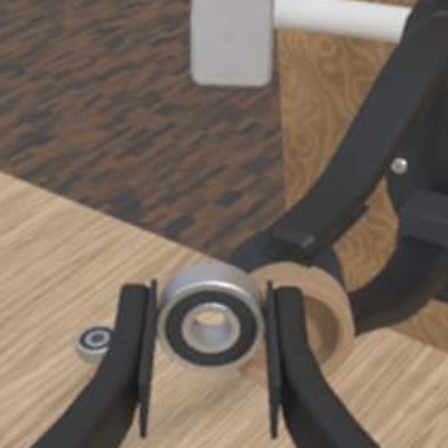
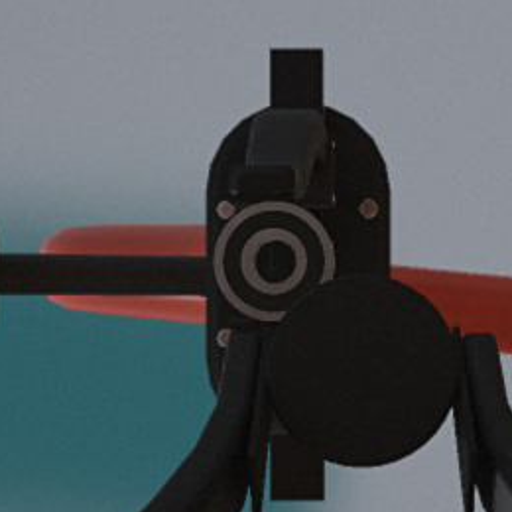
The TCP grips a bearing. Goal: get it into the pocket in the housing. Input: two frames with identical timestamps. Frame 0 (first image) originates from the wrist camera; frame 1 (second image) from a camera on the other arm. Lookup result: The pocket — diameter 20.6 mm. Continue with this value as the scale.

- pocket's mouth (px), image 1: [289, 338]
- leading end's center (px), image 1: [211, 307]
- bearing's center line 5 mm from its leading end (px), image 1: [211, 323]
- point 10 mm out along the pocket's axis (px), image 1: [292, 368]
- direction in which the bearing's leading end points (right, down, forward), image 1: [-0.03, -0.48, 0.88]
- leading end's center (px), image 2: [273, 261]
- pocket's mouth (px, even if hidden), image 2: [362, 361]
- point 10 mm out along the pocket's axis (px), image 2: [362, 358]
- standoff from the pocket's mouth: 1.14 cm
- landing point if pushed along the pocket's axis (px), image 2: [268, 259]
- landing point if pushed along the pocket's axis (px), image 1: [212, 276]

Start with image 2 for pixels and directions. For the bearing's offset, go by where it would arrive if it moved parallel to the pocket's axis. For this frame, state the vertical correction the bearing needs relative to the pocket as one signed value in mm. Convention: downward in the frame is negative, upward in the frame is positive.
-16.1 mm

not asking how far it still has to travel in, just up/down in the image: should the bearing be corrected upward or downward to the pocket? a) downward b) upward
a

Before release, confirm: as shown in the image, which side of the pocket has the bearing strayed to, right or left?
Left

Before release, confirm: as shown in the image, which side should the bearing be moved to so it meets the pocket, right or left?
Right

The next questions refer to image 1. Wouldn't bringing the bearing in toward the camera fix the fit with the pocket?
No
